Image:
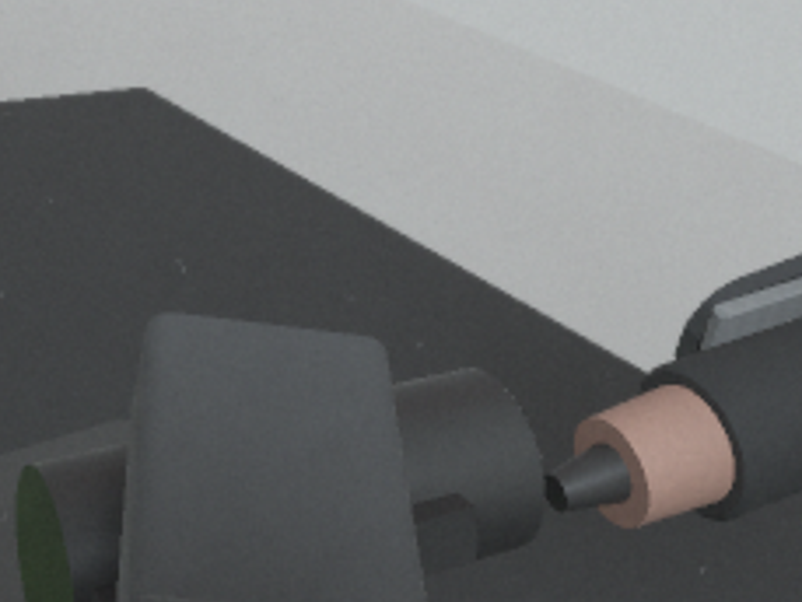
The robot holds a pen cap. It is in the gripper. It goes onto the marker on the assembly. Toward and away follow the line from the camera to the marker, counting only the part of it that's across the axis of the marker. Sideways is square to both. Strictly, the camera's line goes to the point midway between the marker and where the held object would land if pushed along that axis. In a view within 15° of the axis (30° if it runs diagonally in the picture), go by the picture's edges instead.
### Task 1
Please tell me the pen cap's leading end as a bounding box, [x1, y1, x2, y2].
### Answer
[443, 368, 547, 547]
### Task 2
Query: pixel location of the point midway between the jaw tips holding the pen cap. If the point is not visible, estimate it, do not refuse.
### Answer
(229, 503)
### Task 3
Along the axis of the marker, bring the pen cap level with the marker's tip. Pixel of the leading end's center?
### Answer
(521, 445)
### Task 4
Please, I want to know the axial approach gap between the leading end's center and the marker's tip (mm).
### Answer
3.3 mm
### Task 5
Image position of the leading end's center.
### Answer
(492, 455)
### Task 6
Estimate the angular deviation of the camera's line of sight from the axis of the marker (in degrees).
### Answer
57°
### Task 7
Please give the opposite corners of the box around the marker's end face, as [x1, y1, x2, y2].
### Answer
[542, 474, 567, 512]
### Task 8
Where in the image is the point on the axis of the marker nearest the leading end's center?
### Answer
(525, 504)
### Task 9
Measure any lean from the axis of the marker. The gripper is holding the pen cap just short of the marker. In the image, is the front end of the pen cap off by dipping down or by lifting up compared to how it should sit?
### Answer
down
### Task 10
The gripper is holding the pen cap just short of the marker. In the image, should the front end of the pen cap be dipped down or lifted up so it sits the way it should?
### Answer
up
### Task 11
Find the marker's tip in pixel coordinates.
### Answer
(554, 493)
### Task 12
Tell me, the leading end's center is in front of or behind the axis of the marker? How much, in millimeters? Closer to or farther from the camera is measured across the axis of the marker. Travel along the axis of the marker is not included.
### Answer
behind, 2.1 mm
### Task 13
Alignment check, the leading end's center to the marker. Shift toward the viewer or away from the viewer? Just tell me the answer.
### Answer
toward
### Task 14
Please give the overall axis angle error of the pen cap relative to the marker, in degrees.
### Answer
4°
